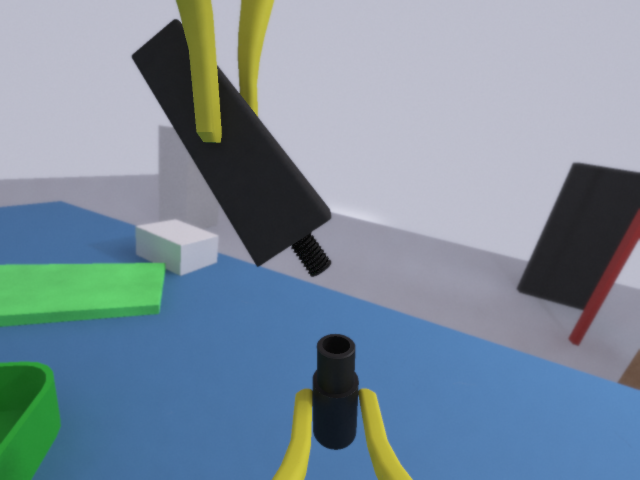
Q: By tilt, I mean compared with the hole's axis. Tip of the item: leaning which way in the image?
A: Right

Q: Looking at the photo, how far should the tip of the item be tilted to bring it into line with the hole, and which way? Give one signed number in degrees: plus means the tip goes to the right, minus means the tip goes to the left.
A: -34°

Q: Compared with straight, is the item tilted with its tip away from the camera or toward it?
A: It's tilted with its tip toward the camera.

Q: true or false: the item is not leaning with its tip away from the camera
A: true

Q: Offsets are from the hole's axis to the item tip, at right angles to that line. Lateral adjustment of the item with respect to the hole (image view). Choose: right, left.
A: Right

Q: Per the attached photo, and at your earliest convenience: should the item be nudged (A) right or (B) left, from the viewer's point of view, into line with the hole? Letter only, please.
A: A
